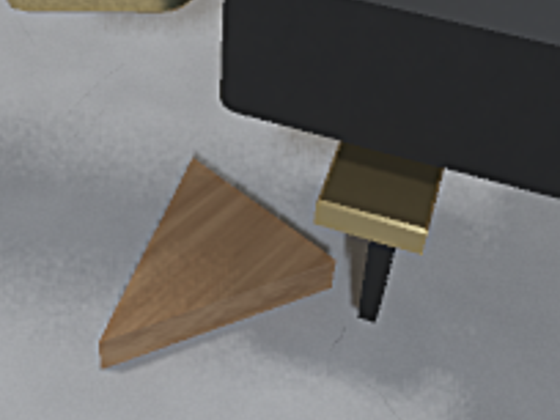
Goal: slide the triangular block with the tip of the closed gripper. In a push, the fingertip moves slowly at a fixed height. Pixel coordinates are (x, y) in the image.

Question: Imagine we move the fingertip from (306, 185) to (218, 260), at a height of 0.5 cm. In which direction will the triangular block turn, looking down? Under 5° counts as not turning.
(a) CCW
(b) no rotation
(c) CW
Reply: b
